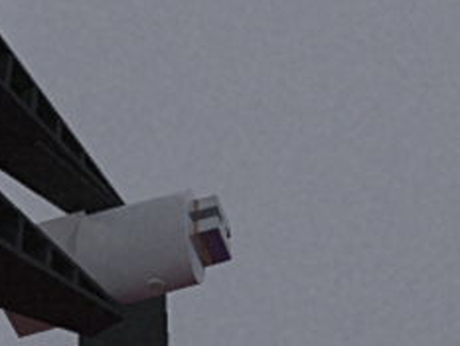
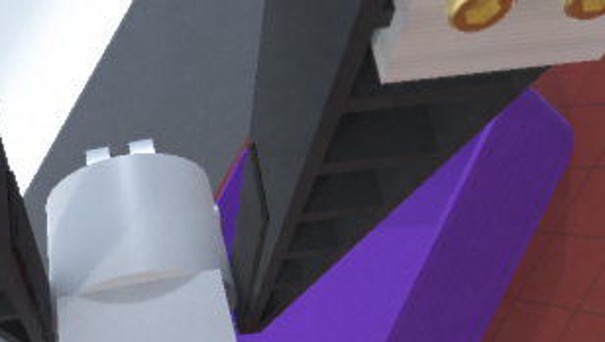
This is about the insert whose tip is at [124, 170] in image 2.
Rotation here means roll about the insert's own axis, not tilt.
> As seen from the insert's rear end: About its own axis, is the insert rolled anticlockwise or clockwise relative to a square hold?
anticlockwise
